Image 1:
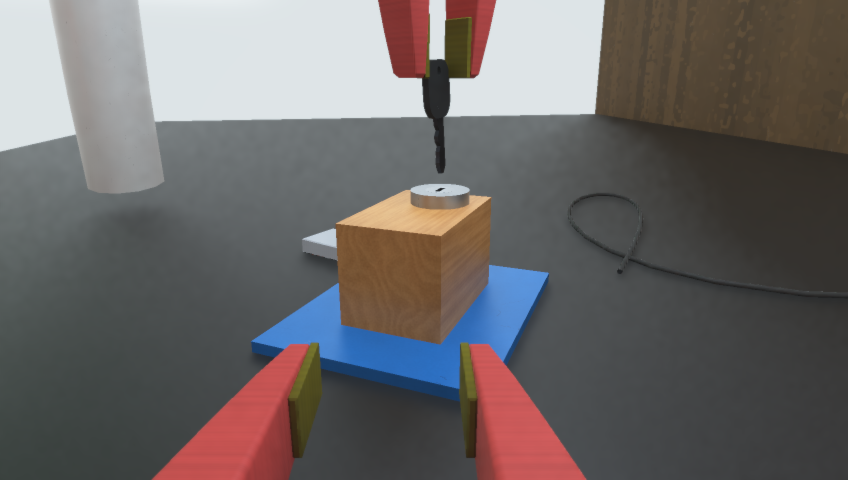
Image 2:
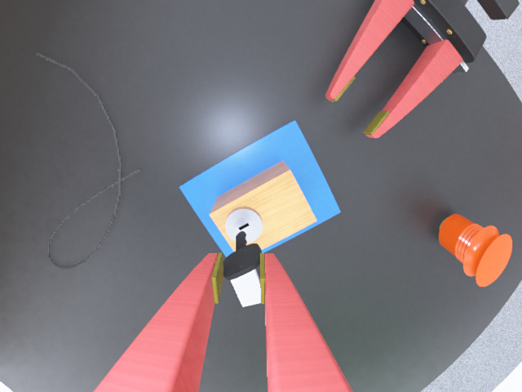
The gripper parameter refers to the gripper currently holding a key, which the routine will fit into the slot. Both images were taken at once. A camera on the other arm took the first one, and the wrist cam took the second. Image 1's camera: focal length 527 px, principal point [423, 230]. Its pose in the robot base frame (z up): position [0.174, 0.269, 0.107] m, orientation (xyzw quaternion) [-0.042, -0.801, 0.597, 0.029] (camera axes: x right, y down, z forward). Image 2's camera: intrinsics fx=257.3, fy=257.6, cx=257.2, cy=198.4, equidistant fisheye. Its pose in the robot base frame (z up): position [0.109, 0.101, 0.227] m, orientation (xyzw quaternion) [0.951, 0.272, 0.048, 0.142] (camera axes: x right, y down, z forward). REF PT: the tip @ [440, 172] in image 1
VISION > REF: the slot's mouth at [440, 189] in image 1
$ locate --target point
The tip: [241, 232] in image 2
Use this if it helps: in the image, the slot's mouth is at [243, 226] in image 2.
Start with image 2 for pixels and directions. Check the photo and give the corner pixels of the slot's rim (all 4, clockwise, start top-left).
[238, 227], [247, 222], [249, 225], [239, 230]
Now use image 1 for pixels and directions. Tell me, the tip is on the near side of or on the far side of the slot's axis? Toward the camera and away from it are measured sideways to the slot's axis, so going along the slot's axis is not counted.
Far side
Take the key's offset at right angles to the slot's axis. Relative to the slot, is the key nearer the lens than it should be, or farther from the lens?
Farther
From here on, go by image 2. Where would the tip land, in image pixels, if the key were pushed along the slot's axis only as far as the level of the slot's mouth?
[241, 228]
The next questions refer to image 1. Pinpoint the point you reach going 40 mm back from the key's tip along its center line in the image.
[436, 82]
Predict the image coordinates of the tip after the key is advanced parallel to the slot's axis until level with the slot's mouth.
[440, 188]
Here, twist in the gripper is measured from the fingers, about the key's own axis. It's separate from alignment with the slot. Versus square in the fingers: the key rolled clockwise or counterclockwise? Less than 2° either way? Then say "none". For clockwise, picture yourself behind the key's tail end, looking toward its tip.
Counterclockwise
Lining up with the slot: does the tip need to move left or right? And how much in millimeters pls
Left, 0.4 mm
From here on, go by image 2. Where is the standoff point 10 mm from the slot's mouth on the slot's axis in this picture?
[243, 232]
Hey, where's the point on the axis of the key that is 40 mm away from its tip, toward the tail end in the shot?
[241, 263]
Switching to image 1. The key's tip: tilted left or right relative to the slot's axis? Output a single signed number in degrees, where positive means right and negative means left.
+3
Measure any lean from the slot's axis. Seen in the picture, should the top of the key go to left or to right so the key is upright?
right
